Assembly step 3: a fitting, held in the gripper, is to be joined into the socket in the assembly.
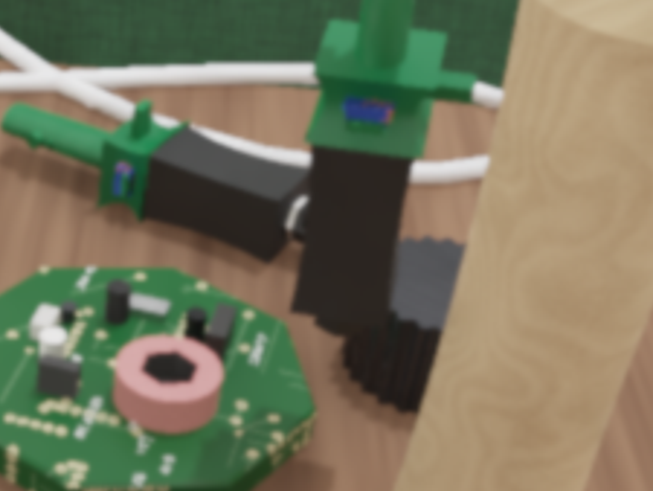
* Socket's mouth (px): (169, 367)
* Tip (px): (339, 322)
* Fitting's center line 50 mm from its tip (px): (381, 47)
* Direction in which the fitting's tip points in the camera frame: [-0.01, 0.78, 0.62]
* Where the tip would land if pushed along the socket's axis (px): (325, 390)
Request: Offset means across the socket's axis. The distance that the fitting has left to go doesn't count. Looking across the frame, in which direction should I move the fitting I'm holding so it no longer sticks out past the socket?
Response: To the left.
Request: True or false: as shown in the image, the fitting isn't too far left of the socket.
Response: True
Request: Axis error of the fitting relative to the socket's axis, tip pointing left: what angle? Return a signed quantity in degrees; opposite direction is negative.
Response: -3
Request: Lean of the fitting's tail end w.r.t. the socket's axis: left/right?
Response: Left
